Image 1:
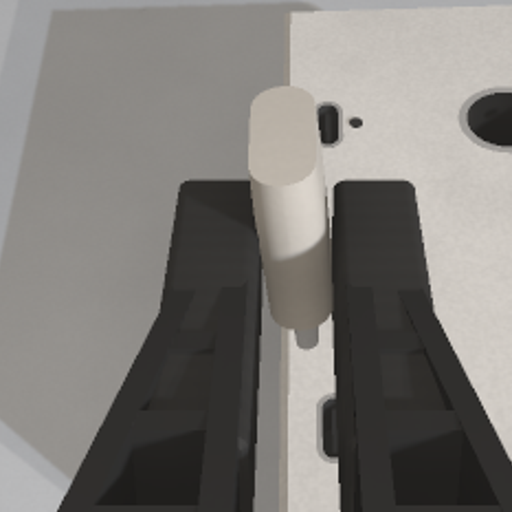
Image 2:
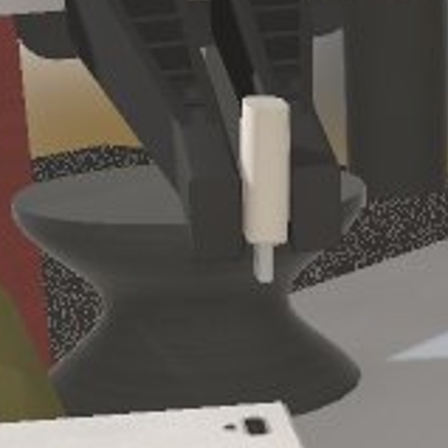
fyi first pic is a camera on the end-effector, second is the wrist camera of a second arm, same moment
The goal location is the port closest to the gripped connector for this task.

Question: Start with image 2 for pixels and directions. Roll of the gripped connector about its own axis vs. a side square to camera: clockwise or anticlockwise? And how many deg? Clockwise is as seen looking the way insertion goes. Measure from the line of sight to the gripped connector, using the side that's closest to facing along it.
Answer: anticlockwise, 8 degrees
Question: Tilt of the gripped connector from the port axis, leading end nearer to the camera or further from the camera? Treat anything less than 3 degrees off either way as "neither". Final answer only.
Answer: neither
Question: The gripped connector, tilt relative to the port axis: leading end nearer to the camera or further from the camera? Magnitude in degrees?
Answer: further, 1 degree
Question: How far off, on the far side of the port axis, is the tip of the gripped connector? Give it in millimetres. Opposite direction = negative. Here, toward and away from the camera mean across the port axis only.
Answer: 3.0
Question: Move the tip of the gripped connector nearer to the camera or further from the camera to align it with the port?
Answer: nearer
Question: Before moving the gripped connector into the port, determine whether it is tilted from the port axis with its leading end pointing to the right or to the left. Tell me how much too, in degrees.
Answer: left, 3 degrees
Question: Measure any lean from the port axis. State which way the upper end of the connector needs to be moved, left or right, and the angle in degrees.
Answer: Left, 3 degrees
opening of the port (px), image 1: (335, 427)
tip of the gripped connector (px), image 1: (307, 321)
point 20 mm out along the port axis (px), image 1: (331, 330)
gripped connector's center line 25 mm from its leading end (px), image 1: (285, 159)
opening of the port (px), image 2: (255, 426)
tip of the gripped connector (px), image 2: (263, 276)
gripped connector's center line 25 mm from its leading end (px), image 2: (265, 123)
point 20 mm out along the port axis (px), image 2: (250, 313)
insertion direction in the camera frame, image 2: [0.03, 0.92, 0.39]
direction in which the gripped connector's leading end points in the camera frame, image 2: [-0.02, 0.91, 0.40]
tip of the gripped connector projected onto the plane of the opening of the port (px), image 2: (269, 420)
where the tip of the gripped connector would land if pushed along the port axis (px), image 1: (314, 446)
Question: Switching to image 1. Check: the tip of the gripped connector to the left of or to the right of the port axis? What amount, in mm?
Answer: left, 2.7 mm
